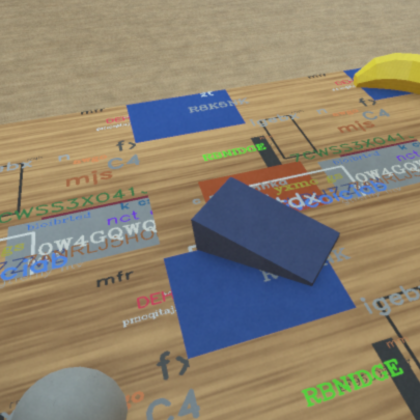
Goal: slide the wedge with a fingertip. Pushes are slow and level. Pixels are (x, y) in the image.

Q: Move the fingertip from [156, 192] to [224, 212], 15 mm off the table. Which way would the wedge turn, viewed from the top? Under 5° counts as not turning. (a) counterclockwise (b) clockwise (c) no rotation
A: c
